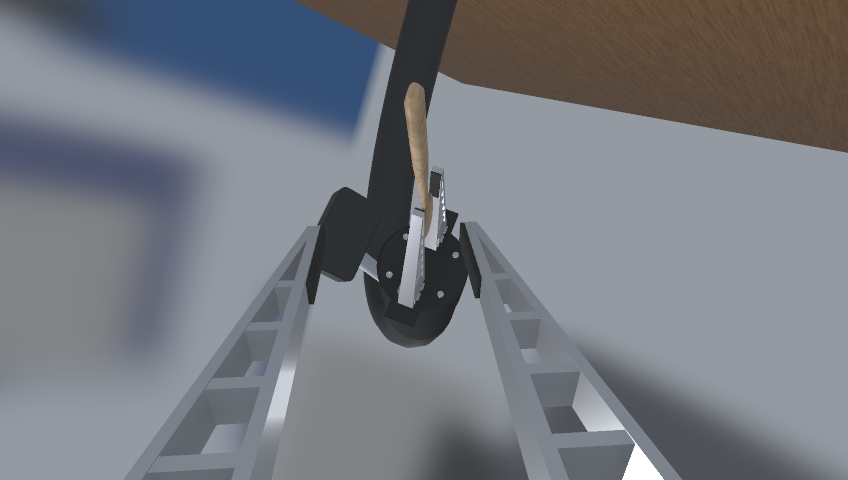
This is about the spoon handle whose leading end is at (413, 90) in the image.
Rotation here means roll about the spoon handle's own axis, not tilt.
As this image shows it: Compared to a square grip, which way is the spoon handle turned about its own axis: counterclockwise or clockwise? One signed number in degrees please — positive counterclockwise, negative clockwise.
8

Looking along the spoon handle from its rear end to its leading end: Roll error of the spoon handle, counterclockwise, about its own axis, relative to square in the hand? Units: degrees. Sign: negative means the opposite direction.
-8

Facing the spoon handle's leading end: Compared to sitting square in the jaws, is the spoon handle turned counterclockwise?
Yes
